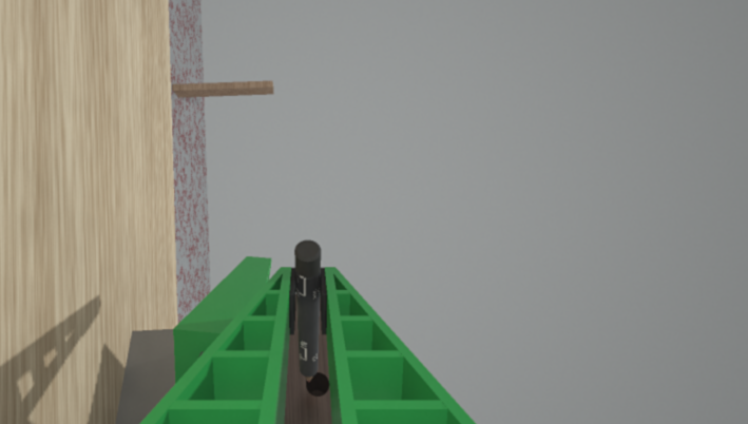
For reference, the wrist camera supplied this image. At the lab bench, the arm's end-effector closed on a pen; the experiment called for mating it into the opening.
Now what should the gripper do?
Tilt the pen's back end 3° nearer to the camera, pivoting on its leading end. Shift the pen 5.2 mm to the right and 2.3 mm further from the camera. Then slide it straight in.
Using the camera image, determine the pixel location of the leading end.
[308, 381]
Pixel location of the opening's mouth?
[317, 384]
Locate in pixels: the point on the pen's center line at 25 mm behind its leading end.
[308, 363]
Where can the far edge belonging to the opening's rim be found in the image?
[317, 372]
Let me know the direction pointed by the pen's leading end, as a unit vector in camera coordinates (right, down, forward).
[0.00, 0.66, 0.75]
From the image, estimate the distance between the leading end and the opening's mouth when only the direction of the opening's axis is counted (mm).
12.0
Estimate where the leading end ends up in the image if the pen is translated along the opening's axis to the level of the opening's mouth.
[308, 387]
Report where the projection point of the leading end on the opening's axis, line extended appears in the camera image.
[317, 377]
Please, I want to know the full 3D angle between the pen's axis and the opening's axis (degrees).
3
